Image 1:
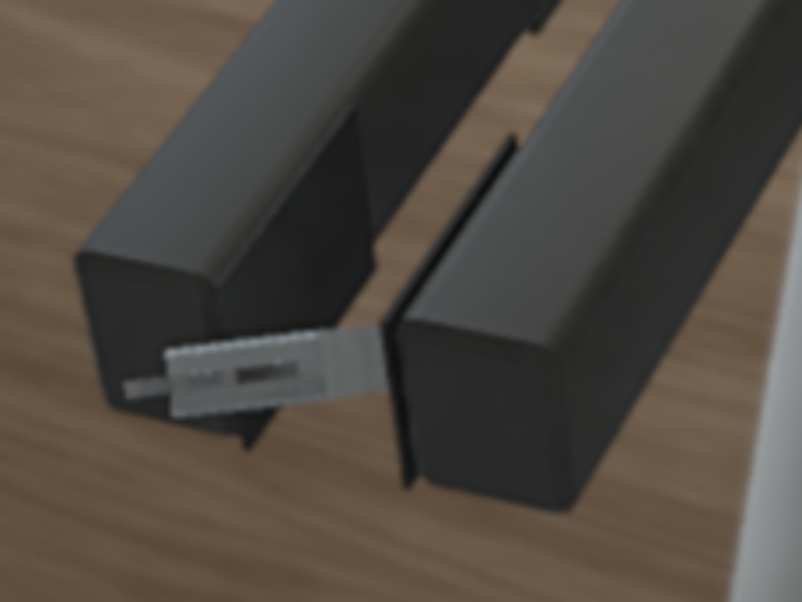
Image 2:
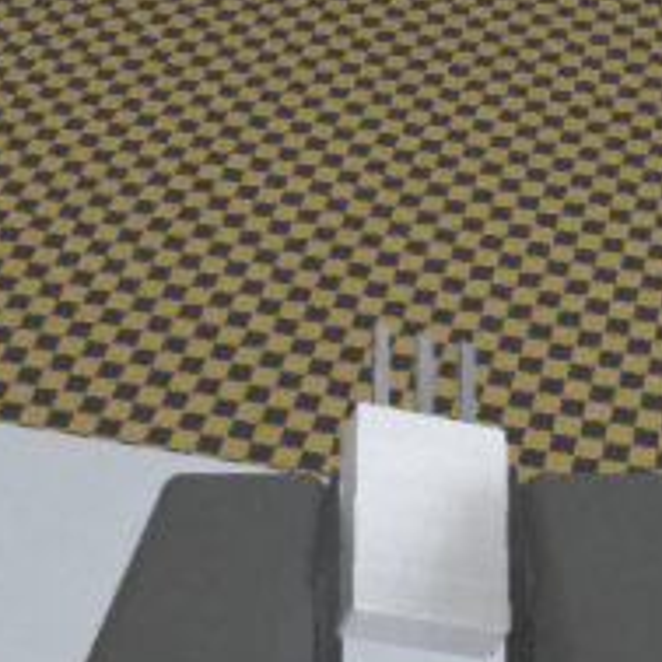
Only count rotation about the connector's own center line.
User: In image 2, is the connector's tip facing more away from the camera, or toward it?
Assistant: away

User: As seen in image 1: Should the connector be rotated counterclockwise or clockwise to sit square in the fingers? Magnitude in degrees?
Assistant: clockwise, 18°

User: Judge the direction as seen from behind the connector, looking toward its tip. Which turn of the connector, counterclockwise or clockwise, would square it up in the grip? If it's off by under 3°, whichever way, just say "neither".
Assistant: counterclockwise

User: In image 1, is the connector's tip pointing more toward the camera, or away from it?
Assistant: toward
